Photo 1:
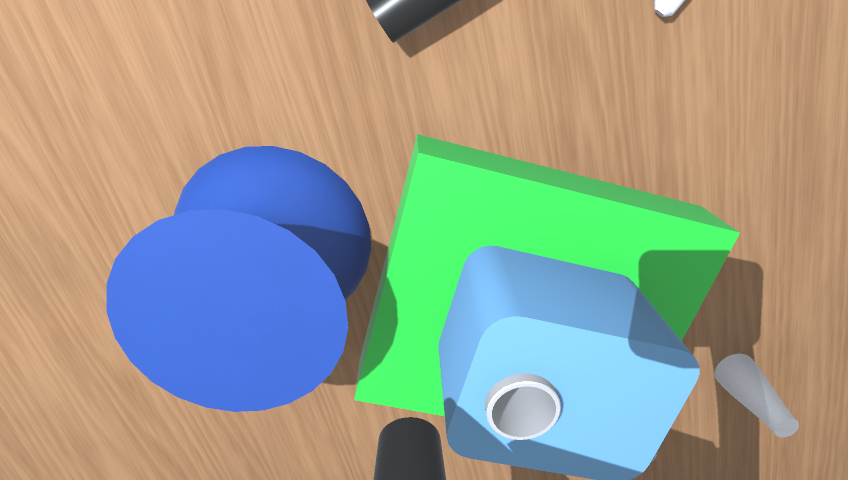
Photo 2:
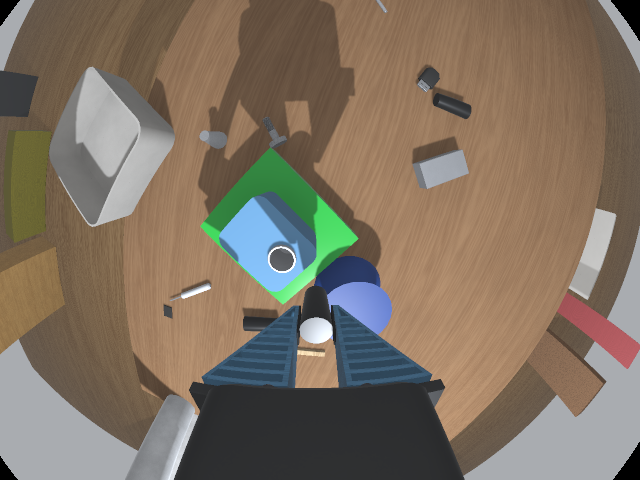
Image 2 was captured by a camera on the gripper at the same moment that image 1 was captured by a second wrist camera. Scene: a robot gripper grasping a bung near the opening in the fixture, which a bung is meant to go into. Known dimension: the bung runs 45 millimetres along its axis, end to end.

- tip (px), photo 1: (409, 441)
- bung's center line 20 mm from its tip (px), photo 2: (315, 309)
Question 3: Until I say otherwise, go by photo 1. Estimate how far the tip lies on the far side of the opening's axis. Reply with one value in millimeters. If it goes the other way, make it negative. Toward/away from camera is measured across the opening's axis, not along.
-11
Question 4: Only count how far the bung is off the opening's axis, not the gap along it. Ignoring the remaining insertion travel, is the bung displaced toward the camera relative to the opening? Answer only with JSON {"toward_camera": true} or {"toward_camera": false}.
{"toward_camera": true}
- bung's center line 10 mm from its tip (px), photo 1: (409, 470)
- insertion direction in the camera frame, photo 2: [-0.01, -0.28, 0.96]
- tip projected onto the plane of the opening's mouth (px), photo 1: (409, 401)
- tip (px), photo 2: (315, 295)
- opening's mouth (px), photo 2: (281, 260)
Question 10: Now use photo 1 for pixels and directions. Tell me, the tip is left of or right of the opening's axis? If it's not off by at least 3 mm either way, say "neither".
left
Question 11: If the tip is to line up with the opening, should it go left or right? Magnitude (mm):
34 mm right
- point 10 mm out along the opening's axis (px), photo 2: (279, 264)
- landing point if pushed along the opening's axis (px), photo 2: (315, 286)
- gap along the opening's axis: 16 mm
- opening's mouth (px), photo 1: (524, 412)
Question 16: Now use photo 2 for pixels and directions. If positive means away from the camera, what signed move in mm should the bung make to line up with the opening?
-19 mm
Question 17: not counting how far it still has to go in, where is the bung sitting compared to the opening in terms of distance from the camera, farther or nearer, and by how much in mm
farther, 19 mm
